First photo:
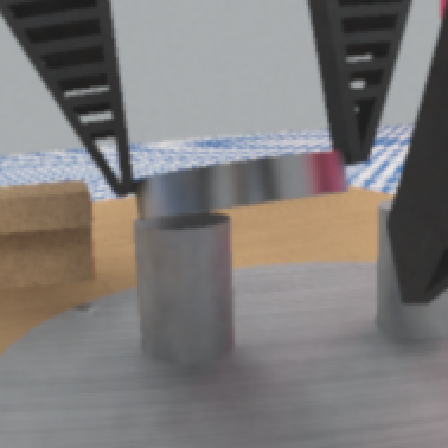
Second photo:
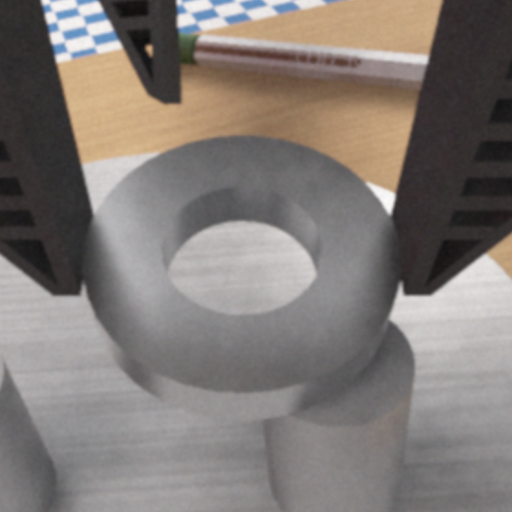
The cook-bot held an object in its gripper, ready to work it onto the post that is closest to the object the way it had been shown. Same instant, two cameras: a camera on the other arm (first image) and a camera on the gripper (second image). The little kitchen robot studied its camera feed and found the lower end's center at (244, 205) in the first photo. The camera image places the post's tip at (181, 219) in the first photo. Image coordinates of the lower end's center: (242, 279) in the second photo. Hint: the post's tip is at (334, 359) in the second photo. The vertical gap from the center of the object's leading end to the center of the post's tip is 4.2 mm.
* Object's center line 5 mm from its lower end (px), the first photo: (240, 180)
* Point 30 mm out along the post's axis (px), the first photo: (175, 78)
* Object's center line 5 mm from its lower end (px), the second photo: (242, 258)
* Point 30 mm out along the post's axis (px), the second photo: (335, 177)
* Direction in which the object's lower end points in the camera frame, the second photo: [0.00, 0.62, 0.78]
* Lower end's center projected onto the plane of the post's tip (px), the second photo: (244, 300)
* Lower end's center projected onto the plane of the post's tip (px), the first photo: (244, 226)
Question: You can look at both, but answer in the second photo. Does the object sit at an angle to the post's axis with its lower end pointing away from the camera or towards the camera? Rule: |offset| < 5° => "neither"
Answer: Away
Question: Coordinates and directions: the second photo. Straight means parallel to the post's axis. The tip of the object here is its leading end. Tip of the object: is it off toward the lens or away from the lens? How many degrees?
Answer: Away from the lens, 10°
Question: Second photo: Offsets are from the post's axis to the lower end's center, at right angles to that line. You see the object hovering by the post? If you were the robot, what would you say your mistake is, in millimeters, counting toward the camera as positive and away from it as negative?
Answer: -11 mm
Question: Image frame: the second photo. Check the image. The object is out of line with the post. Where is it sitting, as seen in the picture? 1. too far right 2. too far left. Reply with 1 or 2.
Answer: 2
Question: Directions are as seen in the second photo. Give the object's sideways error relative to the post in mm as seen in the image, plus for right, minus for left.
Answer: -12 mm
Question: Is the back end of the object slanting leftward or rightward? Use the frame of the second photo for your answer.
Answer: It slants rightward.
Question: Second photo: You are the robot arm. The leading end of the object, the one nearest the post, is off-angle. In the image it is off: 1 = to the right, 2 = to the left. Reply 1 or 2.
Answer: 2
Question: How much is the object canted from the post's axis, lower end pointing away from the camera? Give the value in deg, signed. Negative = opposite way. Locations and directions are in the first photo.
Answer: -10
